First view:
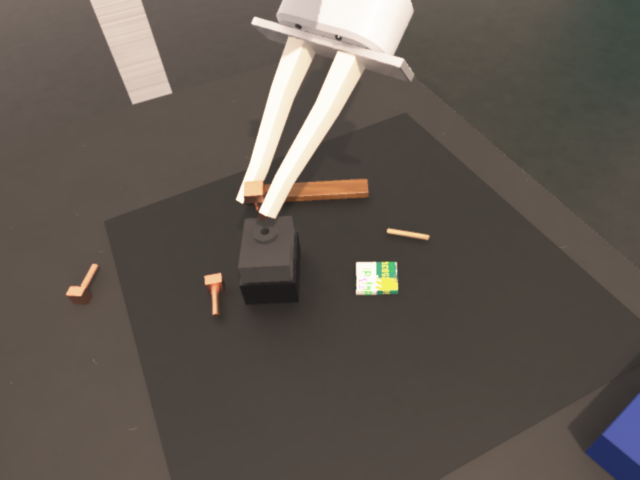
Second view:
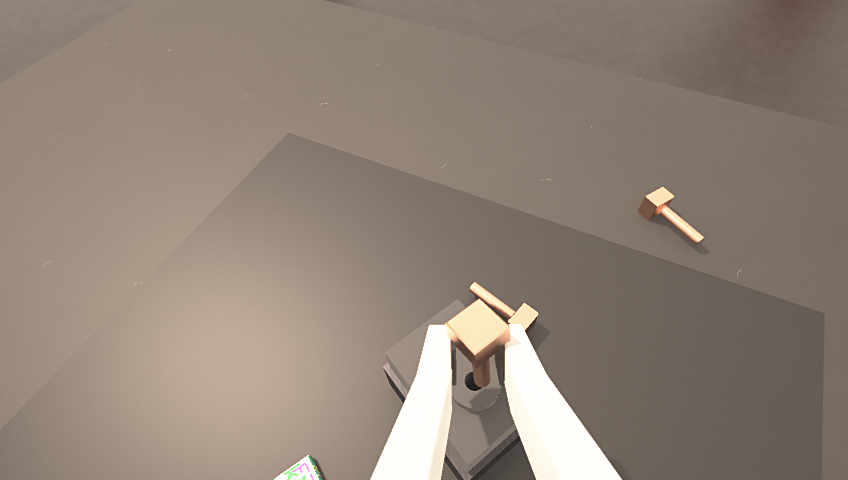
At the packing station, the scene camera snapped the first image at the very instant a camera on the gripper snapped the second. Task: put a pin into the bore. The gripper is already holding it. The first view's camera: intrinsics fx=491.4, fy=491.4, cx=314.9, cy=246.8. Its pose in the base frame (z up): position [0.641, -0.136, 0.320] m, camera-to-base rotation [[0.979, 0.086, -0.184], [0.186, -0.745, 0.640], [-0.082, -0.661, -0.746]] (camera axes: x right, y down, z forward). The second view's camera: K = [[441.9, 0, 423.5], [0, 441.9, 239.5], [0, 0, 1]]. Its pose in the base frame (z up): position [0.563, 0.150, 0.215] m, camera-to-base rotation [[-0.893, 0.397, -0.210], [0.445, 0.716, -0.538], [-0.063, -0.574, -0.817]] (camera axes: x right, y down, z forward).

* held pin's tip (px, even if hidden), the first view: [263, 218]
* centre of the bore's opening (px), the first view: [264, 231]
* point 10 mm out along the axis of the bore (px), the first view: [262, 222]
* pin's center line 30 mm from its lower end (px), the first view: [254, 193]
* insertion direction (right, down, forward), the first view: [0.08, 0.66, 0.75]
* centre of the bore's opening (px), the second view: [474, 381]
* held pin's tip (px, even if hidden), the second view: [482, 379]
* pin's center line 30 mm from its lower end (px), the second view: [478, 335]
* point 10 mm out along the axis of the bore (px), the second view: [475, 372]
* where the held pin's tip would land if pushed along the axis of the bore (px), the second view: [481, 388]
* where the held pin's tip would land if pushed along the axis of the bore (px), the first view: [265, 227]

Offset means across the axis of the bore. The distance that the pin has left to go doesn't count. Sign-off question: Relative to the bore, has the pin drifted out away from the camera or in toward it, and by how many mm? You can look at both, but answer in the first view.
Out away from the camera, 3.6 mm

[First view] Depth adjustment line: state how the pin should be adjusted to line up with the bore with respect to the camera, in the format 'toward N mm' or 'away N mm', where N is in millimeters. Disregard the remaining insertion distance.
toward 3.6 mm

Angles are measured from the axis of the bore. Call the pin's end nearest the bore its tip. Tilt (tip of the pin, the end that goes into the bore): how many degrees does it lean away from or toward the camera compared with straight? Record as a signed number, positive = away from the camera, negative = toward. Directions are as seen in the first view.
8°

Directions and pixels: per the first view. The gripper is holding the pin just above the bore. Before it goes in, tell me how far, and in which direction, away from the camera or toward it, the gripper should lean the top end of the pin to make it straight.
8 degrees, away from the camera

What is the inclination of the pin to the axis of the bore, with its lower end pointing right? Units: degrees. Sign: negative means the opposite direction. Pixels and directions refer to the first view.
+3

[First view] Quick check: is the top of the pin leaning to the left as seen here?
Yes.

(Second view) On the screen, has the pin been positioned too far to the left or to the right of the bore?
It has been positioned too far to the right.

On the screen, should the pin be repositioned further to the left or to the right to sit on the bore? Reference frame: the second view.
It should be repositioned further to the left.
